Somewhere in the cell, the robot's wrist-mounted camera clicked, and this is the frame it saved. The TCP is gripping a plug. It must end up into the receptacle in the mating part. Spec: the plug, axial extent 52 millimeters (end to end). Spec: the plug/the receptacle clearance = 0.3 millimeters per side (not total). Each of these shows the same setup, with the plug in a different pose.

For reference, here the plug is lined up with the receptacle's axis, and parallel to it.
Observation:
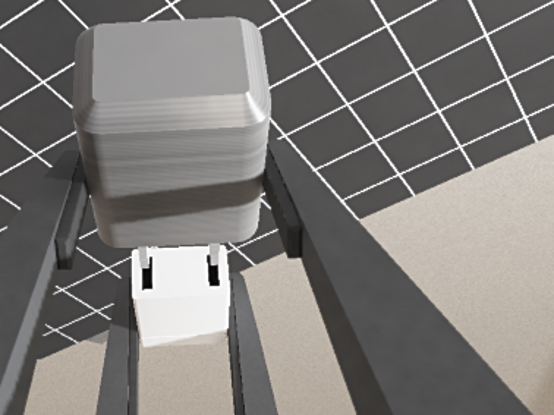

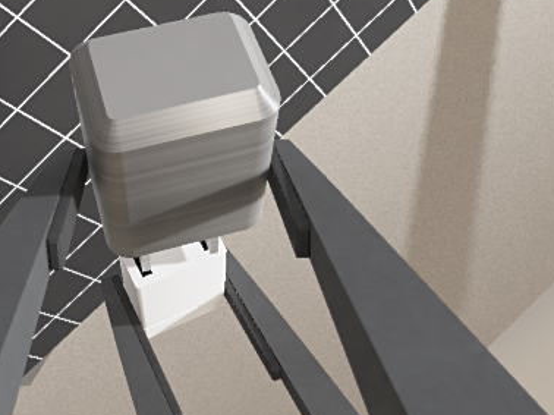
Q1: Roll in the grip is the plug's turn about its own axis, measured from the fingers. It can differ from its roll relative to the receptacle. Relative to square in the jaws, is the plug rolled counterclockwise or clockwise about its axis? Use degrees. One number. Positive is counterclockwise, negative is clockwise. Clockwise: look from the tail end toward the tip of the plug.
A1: 13
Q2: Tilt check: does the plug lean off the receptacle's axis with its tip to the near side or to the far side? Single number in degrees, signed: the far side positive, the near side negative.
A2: 2
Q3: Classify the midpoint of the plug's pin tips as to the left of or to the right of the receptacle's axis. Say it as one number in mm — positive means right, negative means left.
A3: 0.9
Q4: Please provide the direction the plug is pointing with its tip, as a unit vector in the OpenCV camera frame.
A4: [0.02, 0.57, 0.82]
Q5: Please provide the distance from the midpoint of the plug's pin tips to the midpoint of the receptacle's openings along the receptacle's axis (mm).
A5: 2.4 mm

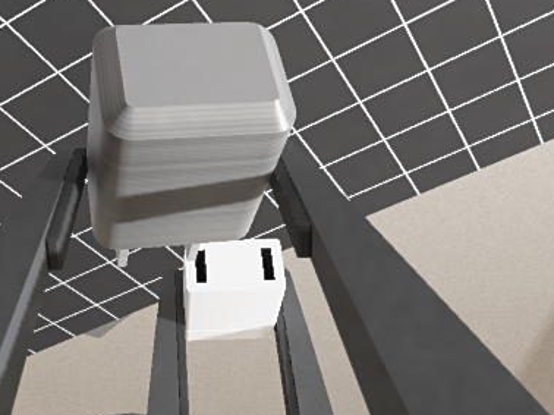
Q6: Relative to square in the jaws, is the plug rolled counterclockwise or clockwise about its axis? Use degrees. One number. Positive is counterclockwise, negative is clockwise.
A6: 6
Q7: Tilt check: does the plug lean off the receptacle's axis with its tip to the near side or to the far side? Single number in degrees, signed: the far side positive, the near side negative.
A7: 1
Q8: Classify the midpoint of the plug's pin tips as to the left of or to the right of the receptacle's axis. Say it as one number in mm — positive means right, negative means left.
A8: -15.1
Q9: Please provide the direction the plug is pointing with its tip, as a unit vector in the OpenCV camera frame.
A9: [-0.11, 0.58, 0.81]
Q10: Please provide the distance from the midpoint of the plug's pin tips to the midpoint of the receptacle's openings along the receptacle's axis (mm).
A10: 5.3 mm

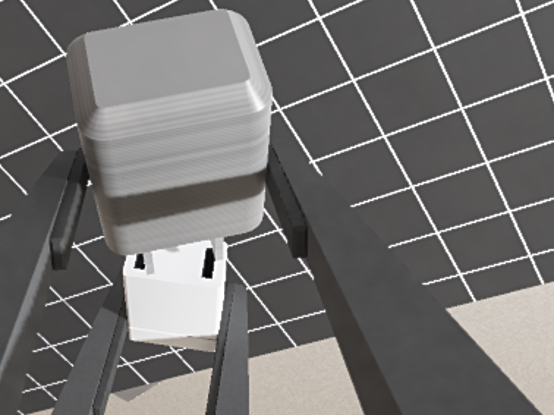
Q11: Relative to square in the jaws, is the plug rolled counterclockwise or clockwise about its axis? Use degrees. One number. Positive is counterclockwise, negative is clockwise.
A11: 9
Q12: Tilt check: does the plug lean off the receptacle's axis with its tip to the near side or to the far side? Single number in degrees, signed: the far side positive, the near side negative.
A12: 7
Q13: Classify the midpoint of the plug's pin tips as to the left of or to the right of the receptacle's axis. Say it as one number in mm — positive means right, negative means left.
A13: 1.2
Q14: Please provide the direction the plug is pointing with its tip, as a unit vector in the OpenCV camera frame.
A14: [0.06, 0.61, 0.79]
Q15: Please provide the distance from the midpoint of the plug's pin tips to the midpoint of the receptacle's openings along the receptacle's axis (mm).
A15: 3.6 mm

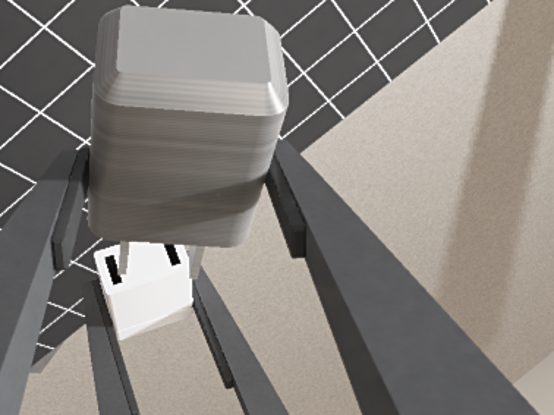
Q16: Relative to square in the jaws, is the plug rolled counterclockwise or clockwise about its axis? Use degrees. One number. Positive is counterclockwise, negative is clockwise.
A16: -2
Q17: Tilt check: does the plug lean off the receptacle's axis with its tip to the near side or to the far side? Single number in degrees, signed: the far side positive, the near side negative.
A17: -4
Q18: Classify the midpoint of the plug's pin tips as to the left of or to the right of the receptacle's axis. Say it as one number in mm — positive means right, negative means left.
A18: 2.9
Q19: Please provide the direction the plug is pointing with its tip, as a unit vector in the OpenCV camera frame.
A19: [-0.09, 0.67, 0.73]
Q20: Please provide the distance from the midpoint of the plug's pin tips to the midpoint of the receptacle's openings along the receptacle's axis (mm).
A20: 18.1 mm

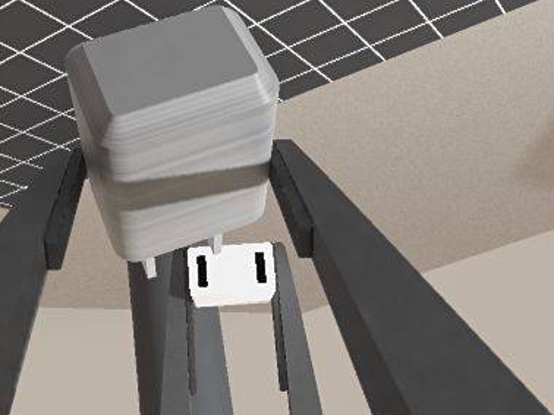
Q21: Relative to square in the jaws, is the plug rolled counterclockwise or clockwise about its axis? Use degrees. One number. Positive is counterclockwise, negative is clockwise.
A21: 18
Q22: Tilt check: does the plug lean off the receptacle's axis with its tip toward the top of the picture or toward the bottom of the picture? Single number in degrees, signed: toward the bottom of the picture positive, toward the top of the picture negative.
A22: 19
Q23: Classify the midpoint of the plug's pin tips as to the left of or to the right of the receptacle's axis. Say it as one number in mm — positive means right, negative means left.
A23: -9.8
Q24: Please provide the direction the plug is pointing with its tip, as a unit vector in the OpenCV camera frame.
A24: [0.04, 0.60, 0.80]
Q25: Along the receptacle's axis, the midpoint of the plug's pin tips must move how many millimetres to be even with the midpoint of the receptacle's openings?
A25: Hard to tell when looking along the axis: about 23 to 41 mm. A look from the side would settle it.
